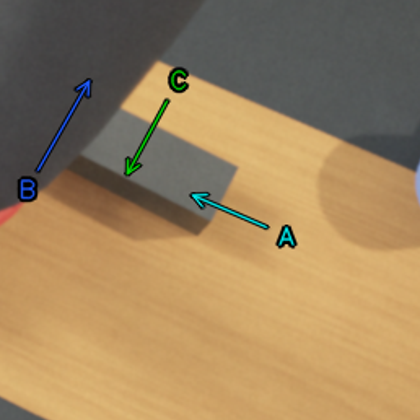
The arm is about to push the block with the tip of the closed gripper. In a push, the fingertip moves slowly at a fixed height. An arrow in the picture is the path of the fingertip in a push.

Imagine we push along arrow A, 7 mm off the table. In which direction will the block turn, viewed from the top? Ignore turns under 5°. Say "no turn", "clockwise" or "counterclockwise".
no turn
